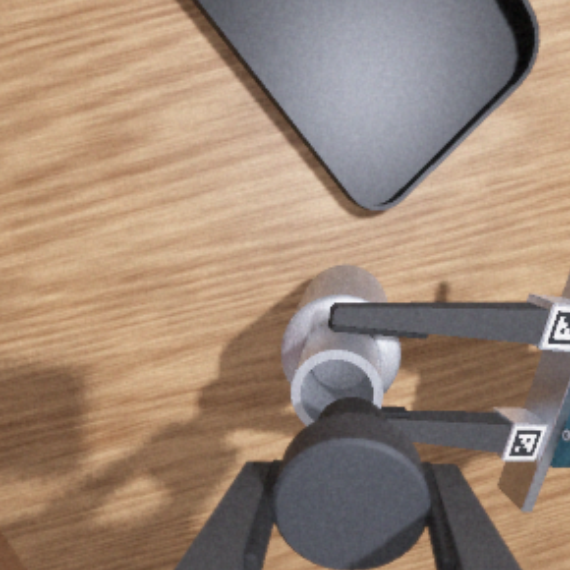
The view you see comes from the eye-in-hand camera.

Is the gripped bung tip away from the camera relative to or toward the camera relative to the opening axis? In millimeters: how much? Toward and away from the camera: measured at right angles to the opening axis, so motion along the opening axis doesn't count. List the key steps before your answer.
Tip at [351, 431], opening at [336, 395]
Gap along the axis ≈ 25.6 mm
Pushed straight in, it lands at [352, 396]
Its miss has a component of 0.6 px away from the camera
Scale that way ≈ 3.03 px/mm
Offset = 0.6 / 3.03 = 0.2 mm
So: 0.2 mm away

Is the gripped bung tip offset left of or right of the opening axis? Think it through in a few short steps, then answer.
Tip at [351, 431], opening at [336, 395]
Gap along the axis ≈ 25.6 mm
Pushed straight in, it lands at [352, 396]
Its miss has a component of 15.7 px right
Scale that way ≈ 3.22 px/mm
Offset = 15.7 / 3.22 = 4.9 mm
So: Right

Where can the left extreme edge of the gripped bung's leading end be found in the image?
[315, 429]

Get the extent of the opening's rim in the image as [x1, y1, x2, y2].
[300, 359, 373, 428]

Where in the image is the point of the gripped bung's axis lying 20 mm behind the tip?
[351, 467]

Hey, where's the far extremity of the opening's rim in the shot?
[335, 428]

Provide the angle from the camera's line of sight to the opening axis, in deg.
21

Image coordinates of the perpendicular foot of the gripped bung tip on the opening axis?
[333, 429]
